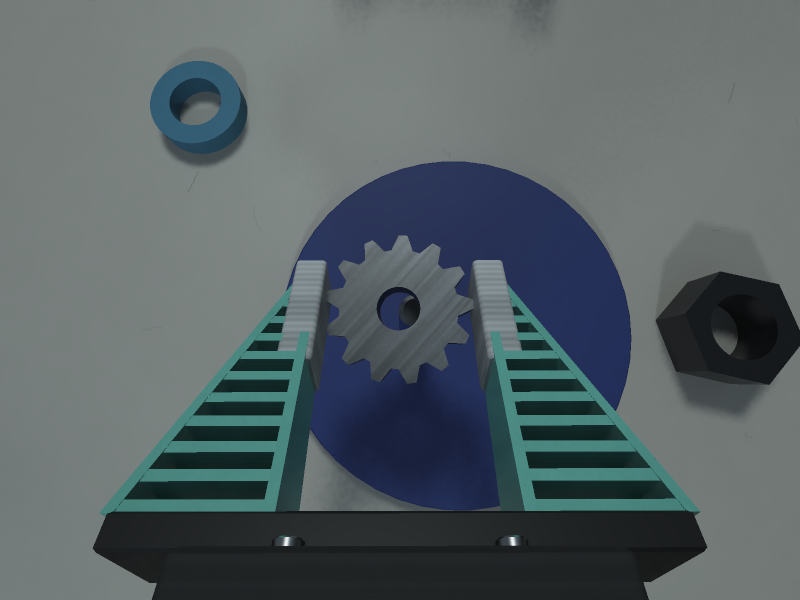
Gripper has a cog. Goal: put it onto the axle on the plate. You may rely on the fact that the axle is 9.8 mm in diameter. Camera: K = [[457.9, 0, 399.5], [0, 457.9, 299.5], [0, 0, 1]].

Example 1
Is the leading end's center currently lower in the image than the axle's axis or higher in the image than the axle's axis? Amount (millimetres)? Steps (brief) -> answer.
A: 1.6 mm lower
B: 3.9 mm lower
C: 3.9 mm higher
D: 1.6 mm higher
Leading end at (400, 312), axle at (415, 310)
Gap along the axis ≈ 7.7 mm
Pushed straight on, it lands at (400, 315)
Its miss has a component of 5.4 px down in the image
Scale that way ≈ 3.33 px/mm
Offset = 5.4 / 3.33 = 1.6 mm
=> A
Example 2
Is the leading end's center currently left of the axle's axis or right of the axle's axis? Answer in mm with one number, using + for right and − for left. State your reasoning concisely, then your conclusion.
Leading end at (400, 312), axle at (415, 310)
Gap along the axis ≈ 7.7 mm
Pushed straight on, it lands at (400, 315)
Its miss has a component of 15.1 px left
Scale that way ≈ 3.36 px/mm
Offset = 15.1 / 3.36 = 4.5 mm
=> -4.5
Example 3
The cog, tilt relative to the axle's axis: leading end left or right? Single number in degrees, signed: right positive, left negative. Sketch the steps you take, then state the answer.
Leading end at (400, 312)
10 mm back along its center line: (398, 308)
If it were straight, that would be at (400, 306)
The difference has a component of 1.8 px left
At about 3.86 px/mm, that's 1.8 / 3.86 = 0.5 mm
Its tail end leans asin(0.5 / 10) = 3° that way, so its leading end points right
=> 3
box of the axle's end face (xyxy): [403, 298, 427, 322]
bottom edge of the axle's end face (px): (415, 322)
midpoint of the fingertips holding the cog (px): (399, 278)
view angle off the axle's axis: 8°
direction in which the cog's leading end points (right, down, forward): [0.05, 0.11, 0.99]
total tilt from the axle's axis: 4°
